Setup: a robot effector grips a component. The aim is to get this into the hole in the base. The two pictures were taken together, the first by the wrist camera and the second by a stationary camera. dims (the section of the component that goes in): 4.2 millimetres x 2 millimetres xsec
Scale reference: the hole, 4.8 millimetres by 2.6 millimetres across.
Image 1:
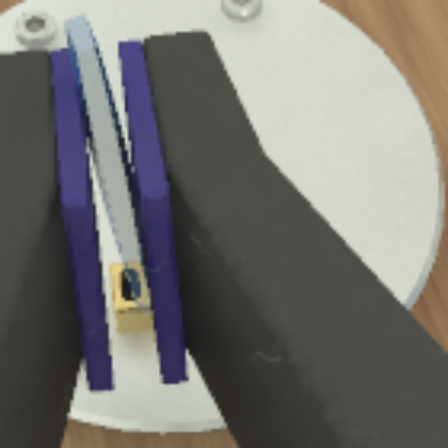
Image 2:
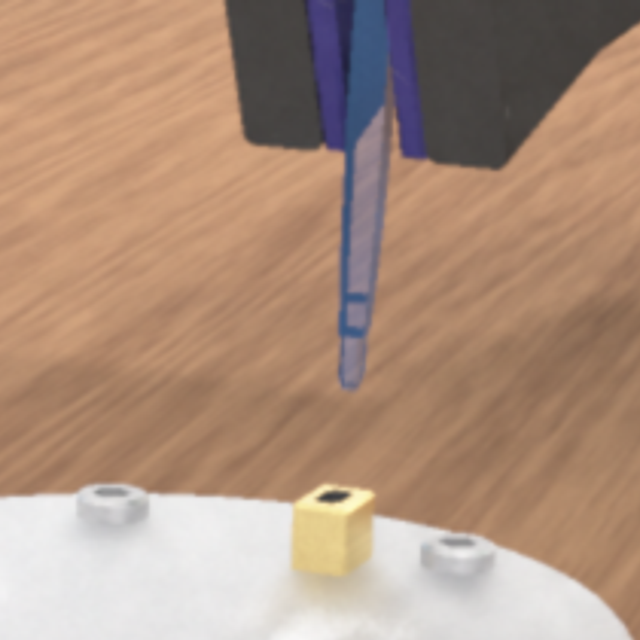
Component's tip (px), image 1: (143, 303)
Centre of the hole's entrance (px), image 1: (130, 284)
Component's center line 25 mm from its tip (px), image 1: (117, 190)
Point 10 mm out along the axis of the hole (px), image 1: (124, 244)
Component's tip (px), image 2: (350, 387)
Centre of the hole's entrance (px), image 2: (333, 496)
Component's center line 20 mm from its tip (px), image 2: (367, 157)
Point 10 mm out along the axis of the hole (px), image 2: (337, 382)
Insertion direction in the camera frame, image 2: [-0.07, 0.93, 0.36]
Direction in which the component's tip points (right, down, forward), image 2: [-0.11, 0.92, 0.37]
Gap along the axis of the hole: 7.9 mm
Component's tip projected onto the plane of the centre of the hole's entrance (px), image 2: (347, 475)
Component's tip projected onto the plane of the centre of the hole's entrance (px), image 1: (148, 334)
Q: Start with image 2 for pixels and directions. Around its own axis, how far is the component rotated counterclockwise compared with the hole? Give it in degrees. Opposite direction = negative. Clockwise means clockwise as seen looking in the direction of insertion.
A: 12
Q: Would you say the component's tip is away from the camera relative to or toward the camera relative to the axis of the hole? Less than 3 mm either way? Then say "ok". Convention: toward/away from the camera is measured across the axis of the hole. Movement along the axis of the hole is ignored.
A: Away
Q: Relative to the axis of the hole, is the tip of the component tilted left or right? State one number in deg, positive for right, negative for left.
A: -2
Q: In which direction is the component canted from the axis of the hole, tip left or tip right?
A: Left
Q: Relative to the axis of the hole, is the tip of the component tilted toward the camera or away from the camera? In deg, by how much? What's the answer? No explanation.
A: 1° away
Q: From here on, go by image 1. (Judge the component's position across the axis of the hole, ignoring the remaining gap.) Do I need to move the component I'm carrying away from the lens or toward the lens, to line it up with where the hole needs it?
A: I need to move it away from the lens.
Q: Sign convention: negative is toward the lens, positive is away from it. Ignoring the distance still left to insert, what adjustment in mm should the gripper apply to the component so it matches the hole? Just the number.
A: 7.1
